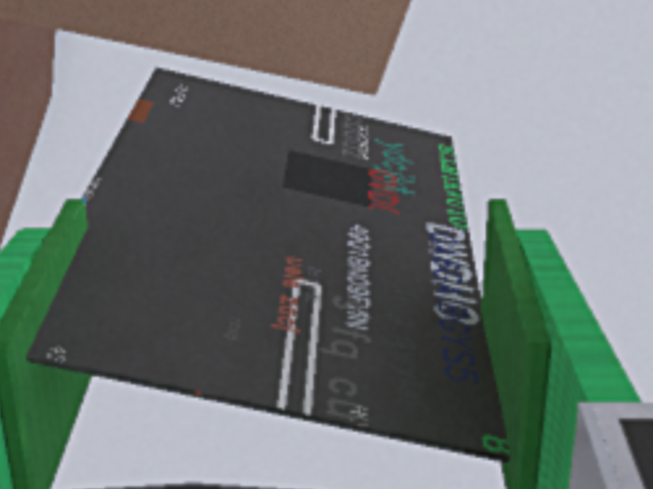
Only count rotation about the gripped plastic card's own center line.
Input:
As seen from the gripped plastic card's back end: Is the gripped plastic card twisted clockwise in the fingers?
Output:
Yes
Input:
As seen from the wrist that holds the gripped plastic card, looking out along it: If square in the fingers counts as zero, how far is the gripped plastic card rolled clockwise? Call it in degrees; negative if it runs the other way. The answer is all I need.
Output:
13.7
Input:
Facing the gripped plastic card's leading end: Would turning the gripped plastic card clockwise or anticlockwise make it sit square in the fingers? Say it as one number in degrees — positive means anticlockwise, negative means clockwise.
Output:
-13.7
